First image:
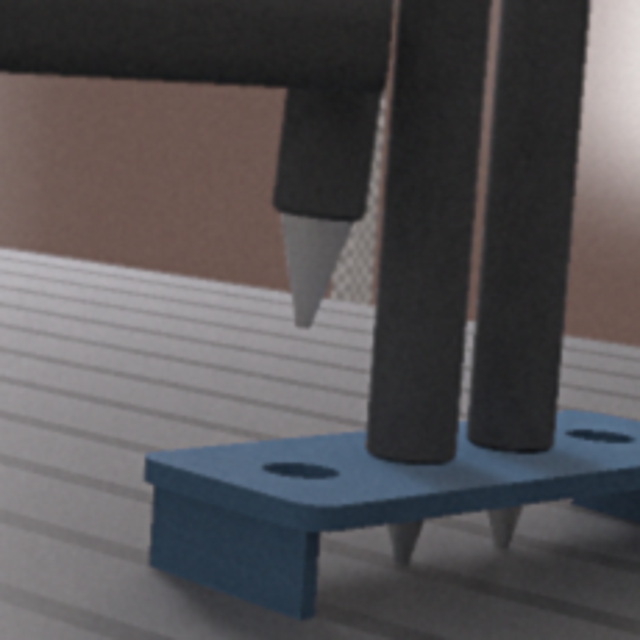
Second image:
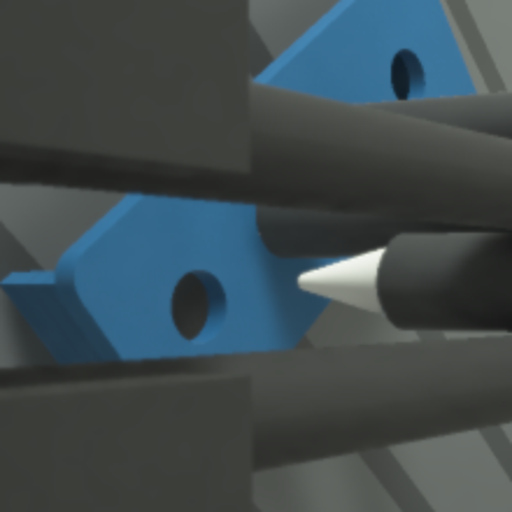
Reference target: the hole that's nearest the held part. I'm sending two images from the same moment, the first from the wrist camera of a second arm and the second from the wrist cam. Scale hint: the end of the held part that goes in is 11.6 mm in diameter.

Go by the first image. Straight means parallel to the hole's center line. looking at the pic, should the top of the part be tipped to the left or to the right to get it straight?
left
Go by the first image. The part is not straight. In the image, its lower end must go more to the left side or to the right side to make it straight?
right
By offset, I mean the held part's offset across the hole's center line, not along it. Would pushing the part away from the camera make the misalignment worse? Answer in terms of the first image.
Yes
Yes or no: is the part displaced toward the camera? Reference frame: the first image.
No
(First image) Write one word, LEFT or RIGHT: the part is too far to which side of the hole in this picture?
LEFT
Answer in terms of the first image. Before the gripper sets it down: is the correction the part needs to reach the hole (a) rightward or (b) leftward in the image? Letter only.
a
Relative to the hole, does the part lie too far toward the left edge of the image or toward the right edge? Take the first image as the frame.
It lies too far toward the left edge.
